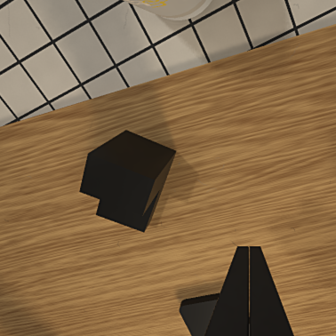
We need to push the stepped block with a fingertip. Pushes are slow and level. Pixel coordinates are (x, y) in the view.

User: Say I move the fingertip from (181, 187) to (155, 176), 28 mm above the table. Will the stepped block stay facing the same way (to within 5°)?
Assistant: No.
